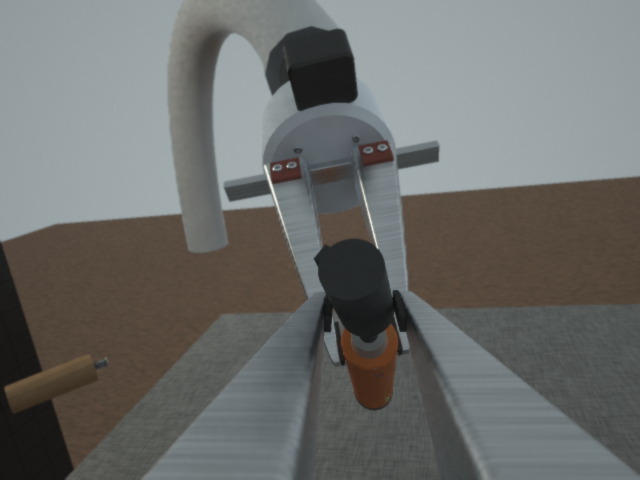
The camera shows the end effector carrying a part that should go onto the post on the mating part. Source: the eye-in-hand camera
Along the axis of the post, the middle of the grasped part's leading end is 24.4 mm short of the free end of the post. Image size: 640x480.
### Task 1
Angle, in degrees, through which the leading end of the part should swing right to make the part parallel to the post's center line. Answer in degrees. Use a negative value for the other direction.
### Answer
-6

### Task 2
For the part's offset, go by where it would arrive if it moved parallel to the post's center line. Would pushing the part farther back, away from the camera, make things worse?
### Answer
No

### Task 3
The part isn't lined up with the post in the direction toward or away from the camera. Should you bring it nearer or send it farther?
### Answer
Farther

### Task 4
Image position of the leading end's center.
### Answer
(366, 310)

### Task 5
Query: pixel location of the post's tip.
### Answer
(368, 328)

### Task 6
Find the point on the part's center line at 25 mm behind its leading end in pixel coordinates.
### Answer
(354, 276)

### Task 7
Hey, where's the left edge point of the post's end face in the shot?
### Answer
(362, 329)

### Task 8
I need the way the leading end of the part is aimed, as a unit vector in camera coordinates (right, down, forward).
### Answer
[0.21, 0.49, 0.85]

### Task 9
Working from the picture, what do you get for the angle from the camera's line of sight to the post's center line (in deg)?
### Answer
18°

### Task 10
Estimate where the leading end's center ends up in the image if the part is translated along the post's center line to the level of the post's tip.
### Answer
(368, 333)

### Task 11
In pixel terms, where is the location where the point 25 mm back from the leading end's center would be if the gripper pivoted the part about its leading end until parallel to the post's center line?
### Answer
(363, 277)

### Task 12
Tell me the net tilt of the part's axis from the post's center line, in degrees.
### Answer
6°
